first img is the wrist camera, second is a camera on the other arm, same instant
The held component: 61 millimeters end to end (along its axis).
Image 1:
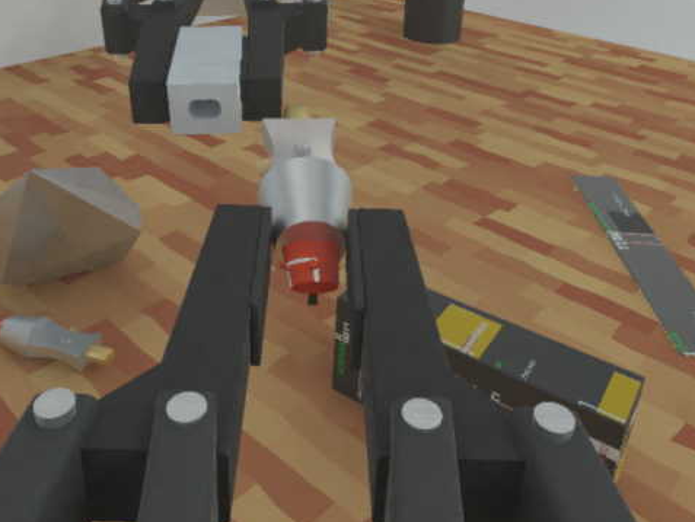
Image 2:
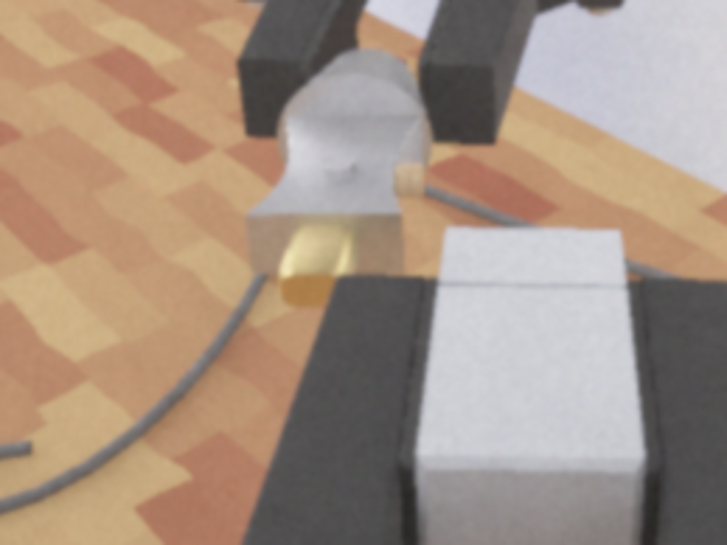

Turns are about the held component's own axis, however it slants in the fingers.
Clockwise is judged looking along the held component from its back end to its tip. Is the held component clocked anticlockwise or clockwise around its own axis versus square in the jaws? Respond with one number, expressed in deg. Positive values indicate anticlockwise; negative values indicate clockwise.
0
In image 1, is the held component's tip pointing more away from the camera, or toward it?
Away
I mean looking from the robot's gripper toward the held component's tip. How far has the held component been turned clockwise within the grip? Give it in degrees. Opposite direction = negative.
0
